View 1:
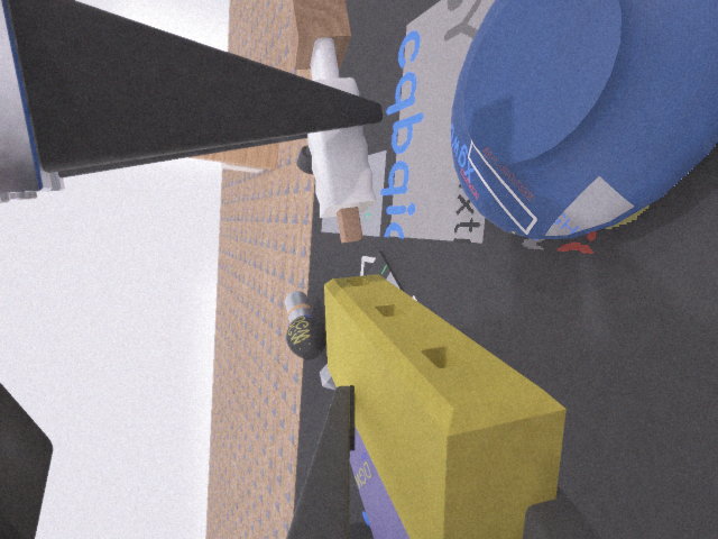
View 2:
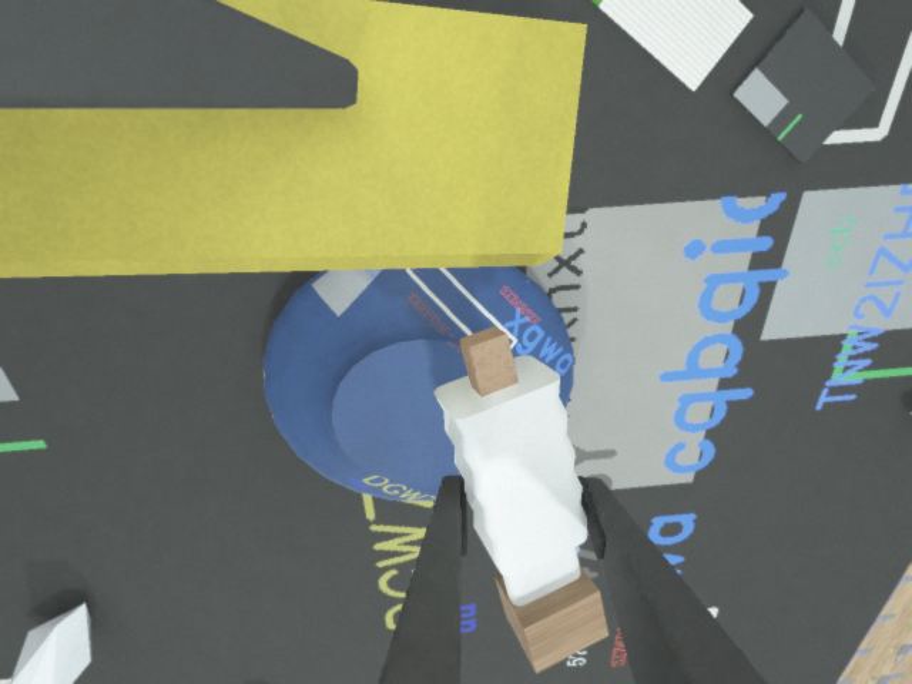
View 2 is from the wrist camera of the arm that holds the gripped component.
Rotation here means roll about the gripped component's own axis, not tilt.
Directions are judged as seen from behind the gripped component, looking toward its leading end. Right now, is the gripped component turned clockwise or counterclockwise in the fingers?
Clockwise
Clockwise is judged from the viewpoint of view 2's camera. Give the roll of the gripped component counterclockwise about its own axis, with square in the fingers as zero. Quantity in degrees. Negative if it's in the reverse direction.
19
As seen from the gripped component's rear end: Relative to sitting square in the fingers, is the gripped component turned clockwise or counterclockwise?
Clockwise
